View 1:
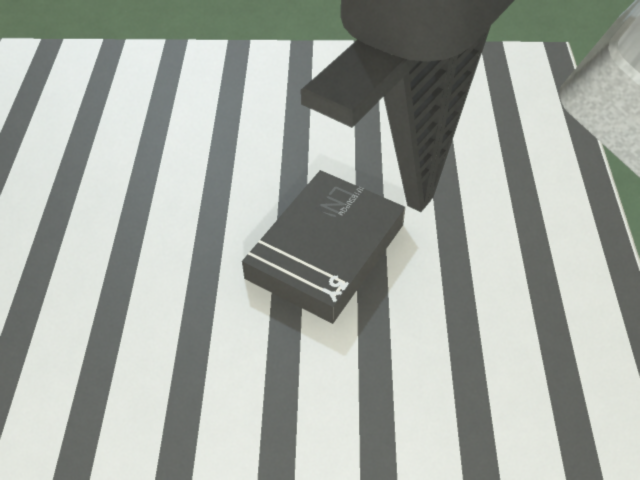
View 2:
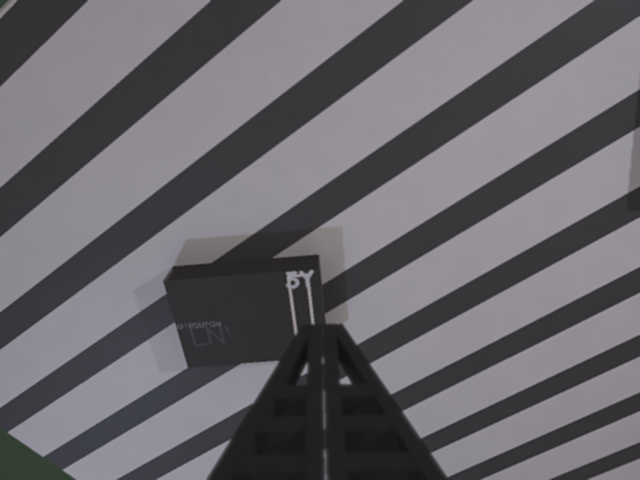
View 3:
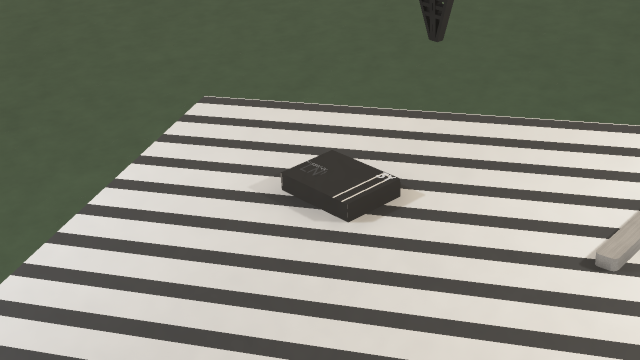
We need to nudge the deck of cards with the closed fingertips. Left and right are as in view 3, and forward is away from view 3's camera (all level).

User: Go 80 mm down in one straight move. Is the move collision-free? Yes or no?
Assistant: Yes
